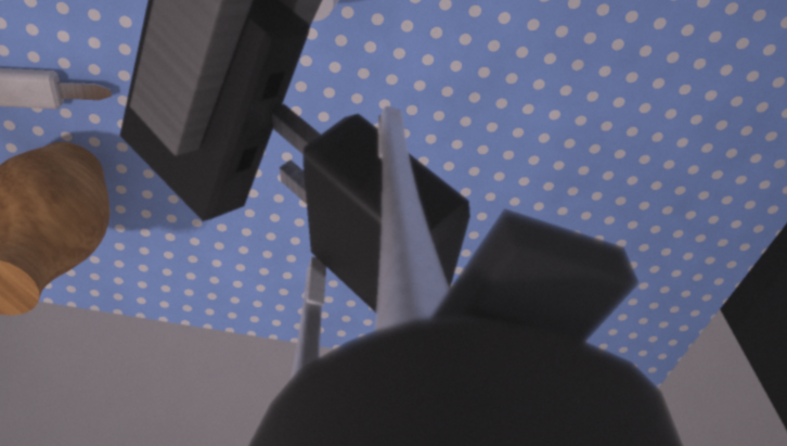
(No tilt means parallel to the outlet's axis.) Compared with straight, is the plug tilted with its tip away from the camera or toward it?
It's tilted with its tip away from the camera.

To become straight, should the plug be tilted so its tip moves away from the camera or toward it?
It should be tilted so its tip moves toward the camera.

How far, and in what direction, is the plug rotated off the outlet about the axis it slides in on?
26.6 degrees counterclockwise

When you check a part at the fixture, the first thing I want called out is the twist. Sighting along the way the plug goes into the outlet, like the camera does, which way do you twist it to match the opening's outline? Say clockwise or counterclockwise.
clockwise

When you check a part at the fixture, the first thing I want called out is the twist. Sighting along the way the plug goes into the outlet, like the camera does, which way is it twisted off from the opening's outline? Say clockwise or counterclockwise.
counterclockwise

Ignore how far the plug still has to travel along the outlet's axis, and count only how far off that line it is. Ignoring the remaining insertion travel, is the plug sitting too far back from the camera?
Yes.

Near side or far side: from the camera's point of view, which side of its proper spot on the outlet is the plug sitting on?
Far side

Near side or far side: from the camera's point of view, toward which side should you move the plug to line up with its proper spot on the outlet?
Near side

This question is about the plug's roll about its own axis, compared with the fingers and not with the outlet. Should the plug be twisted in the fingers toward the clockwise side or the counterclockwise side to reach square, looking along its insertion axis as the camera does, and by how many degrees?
the clockwise side, 26.6 degrees
